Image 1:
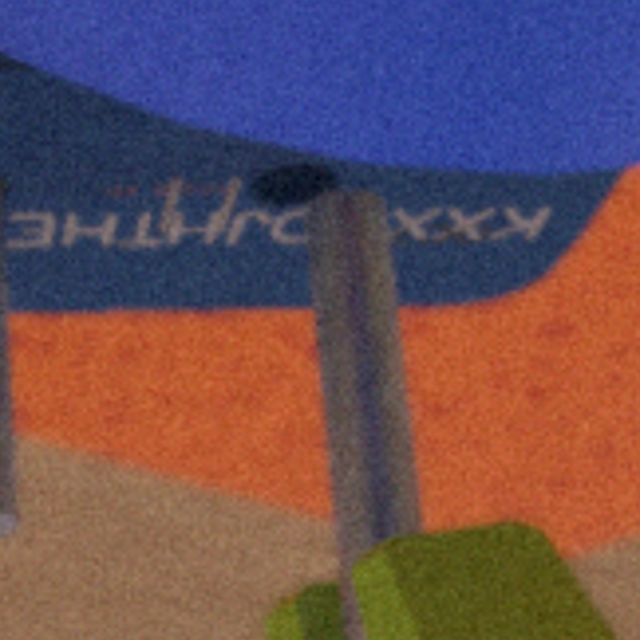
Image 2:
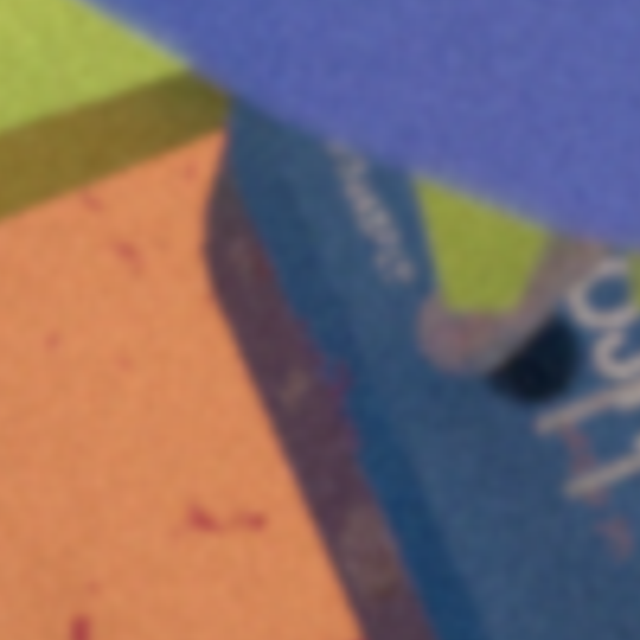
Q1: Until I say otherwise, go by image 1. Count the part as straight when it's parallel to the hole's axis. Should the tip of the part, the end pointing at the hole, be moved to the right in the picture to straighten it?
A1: No

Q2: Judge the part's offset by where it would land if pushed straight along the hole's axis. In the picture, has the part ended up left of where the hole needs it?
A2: No

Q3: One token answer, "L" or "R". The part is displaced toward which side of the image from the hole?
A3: R

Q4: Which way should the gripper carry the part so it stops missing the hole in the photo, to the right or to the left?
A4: It should carry it to the left.

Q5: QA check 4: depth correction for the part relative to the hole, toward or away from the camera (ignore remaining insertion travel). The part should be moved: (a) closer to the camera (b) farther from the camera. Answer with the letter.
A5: b

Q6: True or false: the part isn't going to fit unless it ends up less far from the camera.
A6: False
